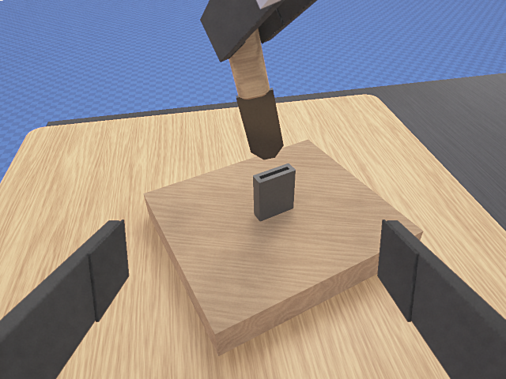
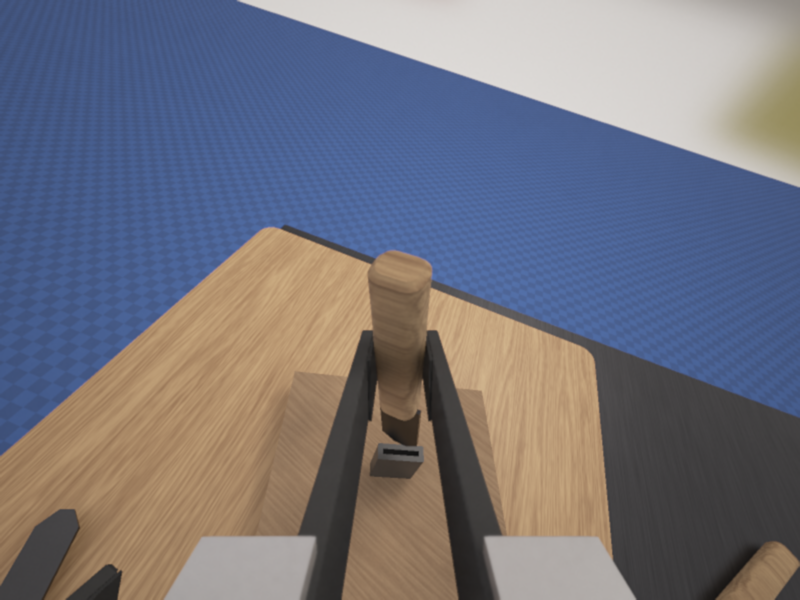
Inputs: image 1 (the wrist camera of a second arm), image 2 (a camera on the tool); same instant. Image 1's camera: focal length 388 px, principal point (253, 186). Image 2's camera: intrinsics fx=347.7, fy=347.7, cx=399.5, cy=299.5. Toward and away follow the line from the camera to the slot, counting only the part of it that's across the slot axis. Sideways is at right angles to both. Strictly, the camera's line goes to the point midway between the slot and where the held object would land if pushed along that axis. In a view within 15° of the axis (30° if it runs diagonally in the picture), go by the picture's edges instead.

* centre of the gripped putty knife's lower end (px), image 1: (269, 158)
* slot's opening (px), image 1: (274, 172)
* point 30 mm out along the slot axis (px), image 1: (275, 129)
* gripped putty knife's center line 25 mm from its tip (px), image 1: (261, 123)
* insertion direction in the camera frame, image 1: [0.02, 0.78, 0.63]
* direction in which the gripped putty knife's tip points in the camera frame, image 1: [0.20, 0.70, 0.69]
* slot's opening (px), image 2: (401, 452)
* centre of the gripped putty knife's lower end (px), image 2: (399, 442)
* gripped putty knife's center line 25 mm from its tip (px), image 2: (399, 422)
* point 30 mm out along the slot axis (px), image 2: (413, 431)
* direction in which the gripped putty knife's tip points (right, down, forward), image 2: [0.00, 0.68, 0.74]
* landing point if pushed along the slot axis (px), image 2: (395, 449)
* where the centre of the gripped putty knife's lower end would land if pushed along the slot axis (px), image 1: (269, 173)

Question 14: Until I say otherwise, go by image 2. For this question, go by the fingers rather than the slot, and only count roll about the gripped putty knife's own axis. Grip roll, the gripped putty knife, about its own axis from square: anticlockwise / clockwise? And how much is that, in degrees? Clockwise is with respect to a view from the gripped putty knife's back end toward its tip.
25 degrees clockwise

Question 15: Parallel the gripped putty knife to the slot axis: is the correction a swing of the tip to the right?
no

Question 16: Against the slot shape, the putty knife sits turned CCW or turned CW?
CW
